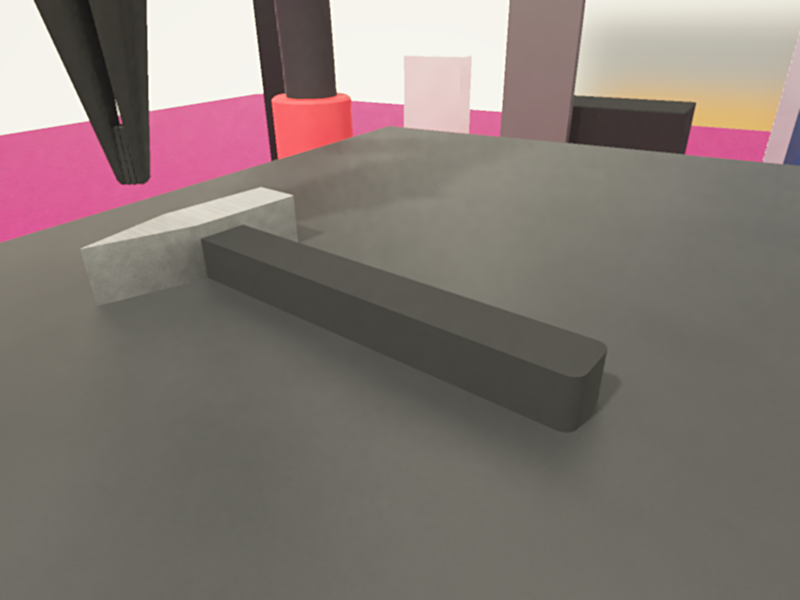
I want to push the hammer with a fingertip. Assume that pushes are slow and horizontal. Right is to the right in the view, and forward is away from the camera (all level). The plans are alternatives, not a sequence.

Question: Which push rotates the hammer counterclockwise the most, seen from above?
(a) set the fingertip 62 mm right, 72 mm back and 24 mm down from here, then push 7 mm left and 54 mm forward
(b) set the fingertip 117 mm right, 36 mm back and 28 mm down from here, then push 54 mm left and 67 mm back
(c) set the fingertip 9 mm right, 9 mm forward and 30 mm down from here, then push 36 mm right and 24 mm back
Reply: (a)
